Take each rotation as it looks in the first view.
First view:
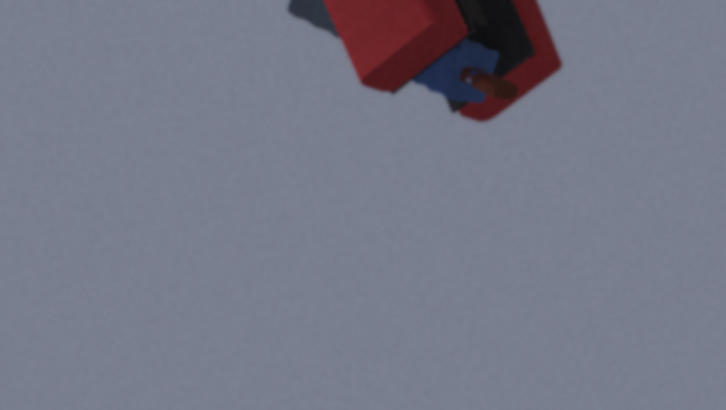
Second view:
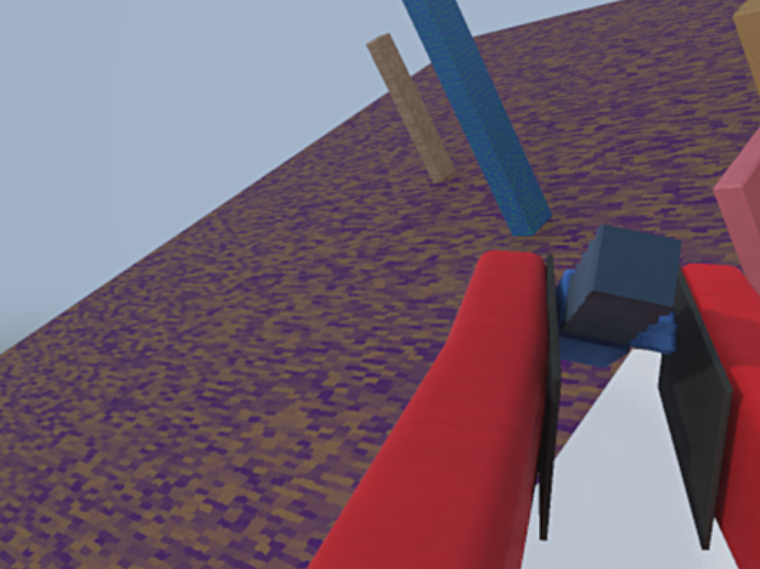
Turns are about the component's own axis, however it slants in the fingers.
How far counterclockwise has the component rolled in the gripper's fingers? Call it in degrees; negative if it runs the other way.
7.8
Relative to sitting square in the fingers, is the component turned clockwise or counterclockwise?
Counterclockwise
